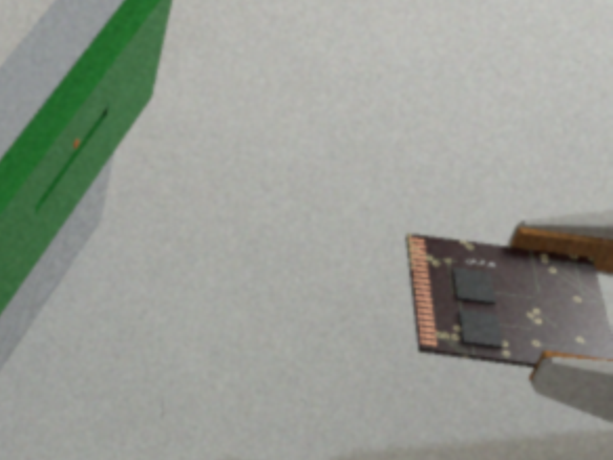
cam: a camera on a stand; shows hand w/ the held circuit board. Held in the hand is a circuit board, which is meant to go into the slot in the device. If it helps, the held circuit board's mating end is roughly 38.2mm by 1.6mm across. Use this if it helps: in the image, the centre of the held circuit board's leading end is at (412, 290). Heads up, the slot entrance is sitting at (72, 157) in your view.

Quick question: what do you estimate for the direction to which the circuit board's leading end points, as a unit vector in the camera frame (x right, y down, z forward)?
[-0.99, -0.13, 0.08]
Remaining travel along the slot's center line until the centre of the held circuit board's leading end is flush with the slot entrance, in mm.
82.1 mm
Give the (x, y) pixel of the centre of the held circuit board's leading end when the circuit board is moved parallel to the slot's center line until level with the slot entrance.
(101, 167)
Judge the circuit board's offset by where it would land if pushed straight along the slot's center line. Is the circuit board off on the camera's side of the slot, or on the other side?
the other side
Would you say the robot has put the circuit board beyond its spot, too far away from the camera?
Yes
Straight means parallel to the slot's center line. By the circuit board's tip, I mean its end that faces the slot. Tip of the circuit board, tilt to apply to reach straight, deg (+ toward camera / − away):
-14°
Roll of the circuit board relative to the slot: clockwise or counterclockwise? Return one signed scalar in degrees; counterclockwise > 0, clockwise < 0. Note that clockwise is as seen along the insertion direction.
-1
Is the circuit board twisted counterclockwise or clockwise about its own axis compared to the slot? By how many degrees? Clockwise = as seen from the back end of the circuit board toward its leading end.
1 degree clockwise
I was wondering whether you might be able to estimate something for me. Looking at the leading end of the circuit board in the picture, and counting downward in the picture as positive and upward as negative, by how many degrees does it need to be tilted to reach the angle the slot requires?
-14°
